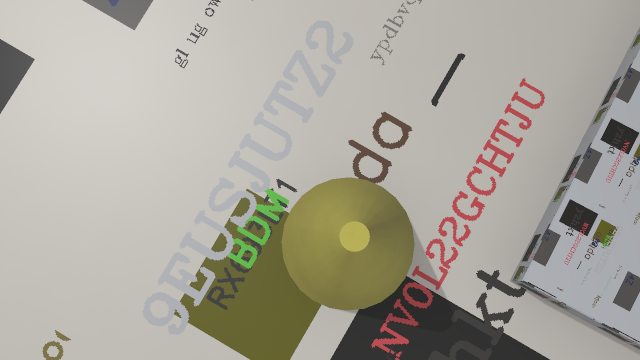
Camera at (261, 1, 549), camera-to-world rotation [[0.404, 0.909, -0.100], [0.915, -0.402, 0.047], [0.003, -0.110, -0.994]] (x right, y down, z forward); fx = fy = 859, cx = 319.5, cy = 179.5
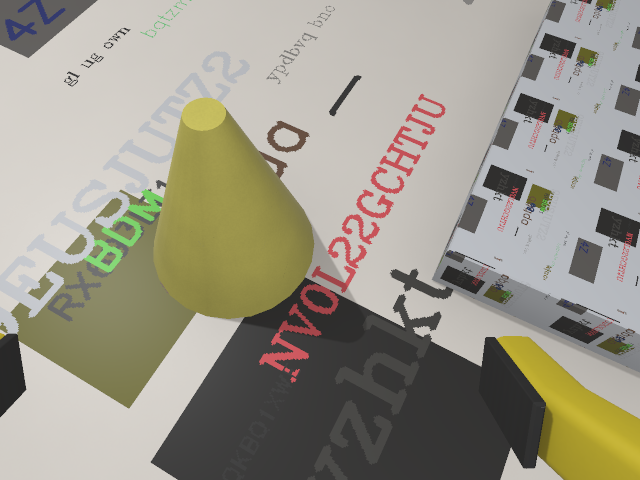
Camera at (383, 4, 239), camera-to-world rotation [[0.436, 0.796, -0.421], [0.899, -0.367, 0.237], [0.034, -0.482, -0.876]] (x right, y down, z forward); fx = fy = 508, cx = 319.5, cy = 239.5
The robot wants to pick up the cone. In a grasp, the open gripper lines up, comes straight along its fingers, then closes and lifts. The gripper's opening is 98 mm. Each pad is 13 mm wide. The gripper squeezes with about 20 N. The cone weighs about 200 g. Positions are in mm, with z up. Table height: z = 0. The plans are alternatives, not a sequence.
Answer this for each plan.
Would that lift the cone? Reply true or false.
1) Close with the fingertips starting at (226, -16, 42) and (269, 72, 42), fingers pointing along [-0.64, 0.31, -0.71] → true
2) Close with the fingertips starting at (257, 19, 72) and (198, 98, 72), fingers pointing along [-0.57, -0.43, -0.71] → false
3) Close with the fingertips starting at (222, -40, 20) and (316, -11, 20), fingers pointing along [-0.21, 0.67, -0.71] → false
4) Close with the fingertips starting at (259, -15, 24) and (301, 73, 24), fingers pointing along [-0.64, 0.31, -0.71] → false
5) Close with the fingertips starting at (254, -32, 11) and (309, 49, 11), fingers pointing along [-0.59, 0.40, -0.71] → false
